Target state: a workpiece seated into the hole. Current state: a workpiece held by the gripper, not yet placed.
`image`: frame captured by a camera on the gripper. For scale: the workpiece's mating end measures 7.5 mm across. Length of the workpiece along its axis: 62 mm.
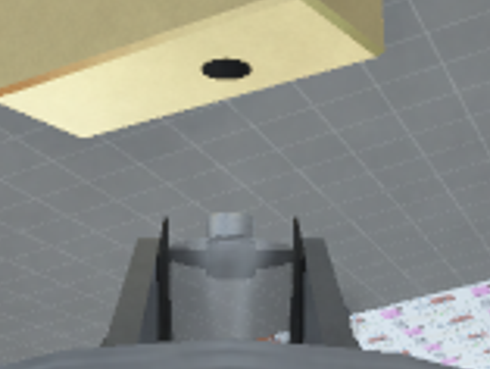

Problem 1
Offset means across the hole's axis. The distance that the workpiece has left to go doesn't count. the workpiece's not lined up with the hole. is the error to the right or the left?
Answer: to the right
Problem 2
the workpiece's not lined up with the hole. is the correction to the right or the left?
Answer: to the left
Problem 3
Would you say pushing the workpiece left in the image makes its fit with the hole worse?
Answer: No
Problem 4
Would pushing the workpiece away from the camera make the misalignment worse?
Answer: Yes
